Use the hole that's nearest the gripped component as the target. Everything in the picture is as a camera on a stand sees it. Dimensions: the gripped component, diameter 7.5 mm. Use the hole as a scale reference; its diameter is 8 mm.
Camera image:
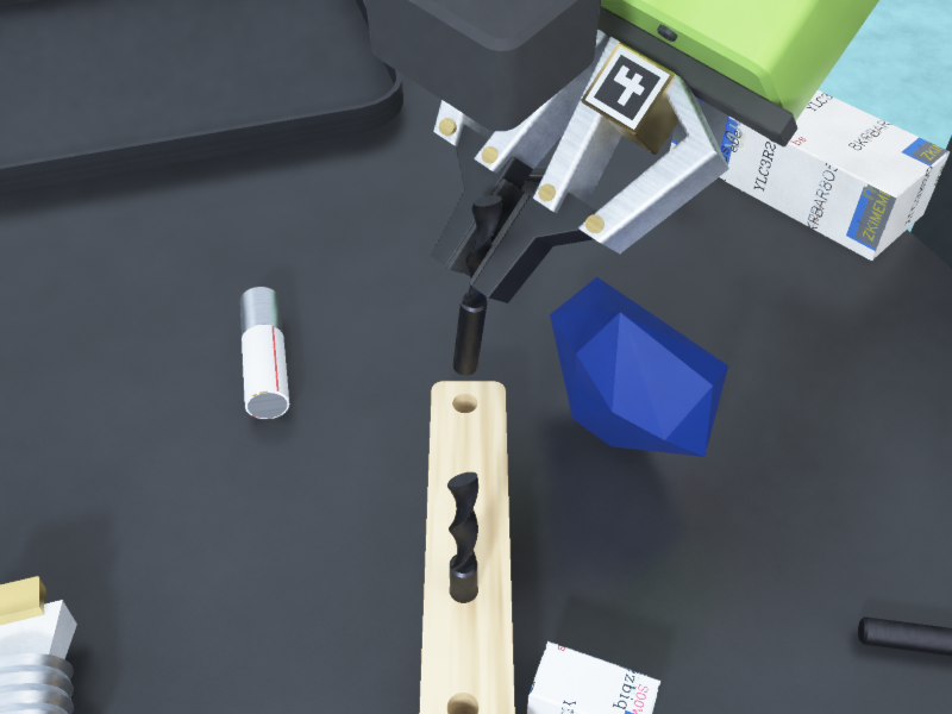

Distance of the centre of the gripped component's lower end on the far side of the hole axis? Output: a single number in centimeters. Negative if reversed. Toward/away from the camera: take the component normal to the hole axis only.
0.0
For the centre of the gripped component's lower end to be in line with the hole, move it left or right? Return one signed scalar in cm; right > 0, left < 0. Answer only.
0.0
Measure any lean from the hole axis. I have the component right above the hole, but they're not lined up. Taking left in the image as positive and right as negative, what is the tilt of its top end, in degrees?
-5°
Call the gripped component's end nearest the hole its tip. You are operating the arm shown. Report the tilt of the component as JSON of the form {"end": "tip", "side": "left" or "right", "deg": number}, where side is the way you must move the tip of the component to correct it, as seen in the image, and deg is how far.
{"end": "tip", "side": "right", "deg": 5}
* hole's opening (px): [465, 403]
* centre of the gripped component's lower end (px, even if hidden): [465, 367]
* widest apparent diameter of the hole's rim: 25 px
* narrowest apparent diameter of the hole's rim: 19 px
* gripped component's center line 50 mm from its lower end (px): [480, 251]
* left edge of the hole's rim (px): [452, 403]
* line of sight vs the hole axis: 40°
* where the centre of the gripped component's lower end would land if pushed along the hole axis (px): [465, 403]
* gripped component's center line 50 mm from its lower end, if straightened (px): [464, 241]
